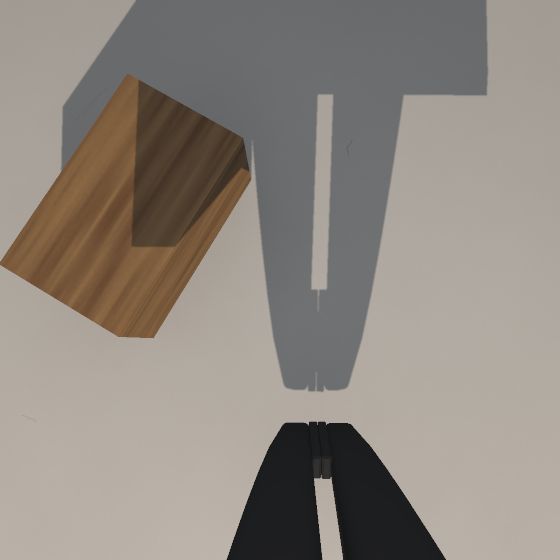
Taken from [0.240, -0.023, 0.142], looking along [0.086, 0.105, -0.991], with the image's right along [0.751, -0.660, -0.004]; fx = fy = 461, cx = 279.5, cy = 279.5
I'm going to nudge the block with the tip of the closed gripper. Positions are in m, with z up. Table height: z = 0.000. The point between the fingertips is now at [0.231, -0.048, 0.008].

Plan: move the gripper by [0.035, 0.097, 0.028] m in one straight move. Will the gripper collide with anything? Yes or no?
Yes

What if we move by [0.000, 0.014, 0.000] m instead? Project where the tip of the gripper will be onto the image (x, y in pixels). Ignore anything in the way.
[284, 393]
